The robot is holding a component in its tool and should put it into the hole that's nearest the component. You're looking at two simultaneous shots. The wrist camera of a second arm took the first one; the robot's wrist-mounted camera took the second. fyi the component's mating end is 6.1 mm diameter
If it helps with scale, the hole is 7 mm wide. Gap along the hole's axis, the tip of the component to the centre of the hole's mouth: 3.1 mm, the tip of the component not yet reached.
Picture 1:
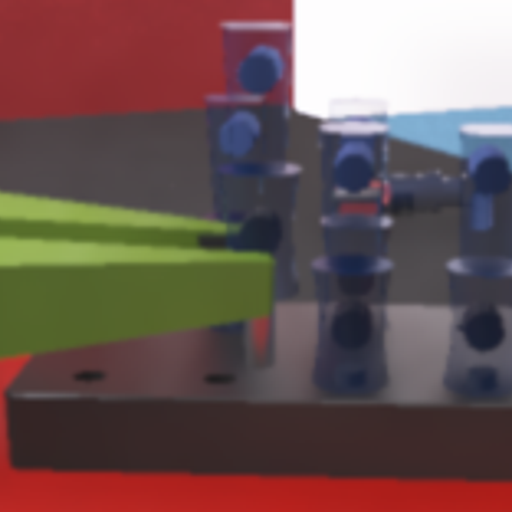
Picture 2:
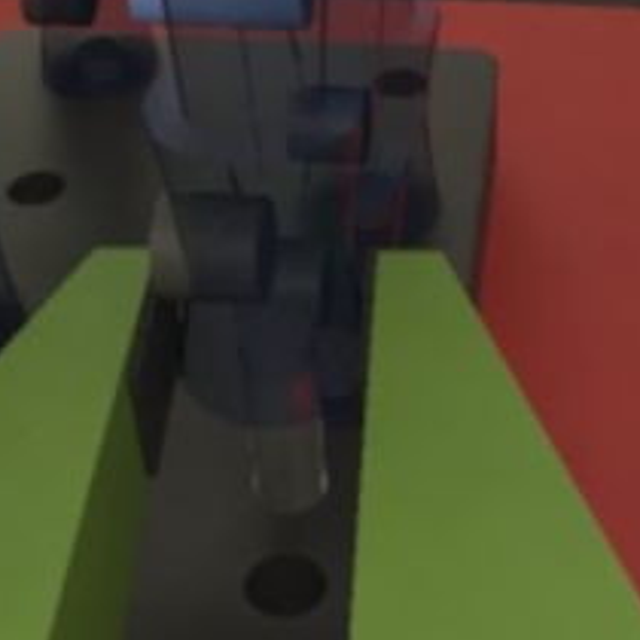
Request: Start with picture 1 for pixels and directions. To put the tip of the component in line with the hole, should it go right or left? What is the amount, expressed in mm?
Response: 8 mm left
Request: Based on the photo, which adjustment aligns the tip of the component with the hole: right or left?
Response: left
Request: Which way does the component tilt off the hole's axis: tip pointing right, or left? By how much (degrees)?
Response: 0°
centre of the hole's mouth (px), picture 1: (219, 378)
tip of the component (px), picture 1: (260, 364)
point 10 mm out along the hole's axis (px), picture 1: (219, 331)
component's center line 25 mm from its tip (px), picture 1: (259, 243)
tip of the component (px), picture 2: (290, 488)
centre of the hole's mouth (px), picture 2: (285, 585)
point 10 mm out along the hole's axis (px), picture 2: (275, 506)
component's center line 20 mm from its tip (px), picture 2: (272, 314)
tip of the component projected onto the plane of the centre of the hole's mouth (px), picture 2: (293, 512)
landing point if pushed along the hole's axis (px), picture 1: (260, 378)
